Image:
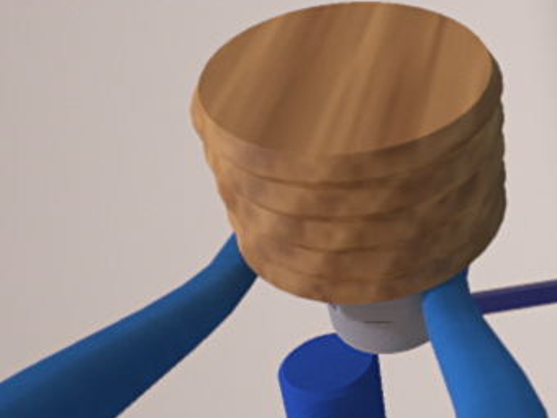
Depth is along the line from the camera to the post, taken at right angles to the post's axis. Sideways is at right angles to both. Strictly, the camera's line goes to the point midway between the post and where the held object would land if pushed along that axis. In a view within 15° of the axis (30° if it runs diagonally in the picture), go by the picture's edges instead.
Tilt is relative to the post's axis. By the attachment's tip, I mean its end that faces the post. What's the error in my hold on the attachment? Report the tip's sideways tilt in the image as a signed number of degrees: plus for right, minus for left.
4°

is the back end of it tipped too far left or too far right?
left

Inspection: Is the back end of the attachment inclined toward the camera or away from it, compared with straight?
The back end is inclined 11° toward the camera.

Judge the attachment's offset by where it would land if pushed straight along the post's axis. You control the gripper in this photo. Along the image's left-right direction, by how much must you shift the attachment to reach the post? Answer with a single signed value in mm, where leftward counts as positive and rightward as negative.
+16 mm

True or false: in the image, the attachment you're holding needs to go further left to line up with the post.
True

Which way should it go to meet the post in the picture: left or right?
Left
